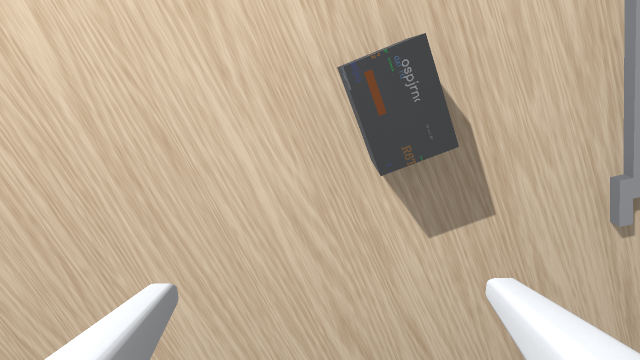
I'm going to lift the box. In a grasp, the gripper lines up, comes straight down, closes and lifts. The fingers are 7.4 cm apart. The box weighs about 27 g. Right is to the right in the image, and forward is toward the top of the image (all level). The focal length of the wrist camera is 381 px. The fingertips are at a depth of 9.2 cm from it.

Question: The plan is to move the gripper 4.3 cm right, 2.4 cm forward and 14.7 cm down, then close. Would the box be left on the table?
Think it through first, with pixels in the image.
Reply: Open fingertips: [332, 115] and [457, 113]
Their height above the table: 1.5 cm
Way in: clear.
The fingers overlap it by 2.3 cm from their tips.
Width at the pads: 5.0 cm
Once gripped, the pads press on it about 20° from head-on.
Weight: about 27 g
Center of mass: [394, 104], 0.6 cm horizontally from the middle of where it's gripped
The pads can hold that.
Answer: No

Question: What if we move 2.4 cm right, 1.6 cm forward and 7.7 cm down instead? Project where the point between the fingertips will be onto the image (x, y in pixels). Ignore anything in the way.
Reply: [382, 154]

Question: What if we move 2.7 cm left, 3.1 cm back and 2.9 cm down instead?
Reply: [246, 322]
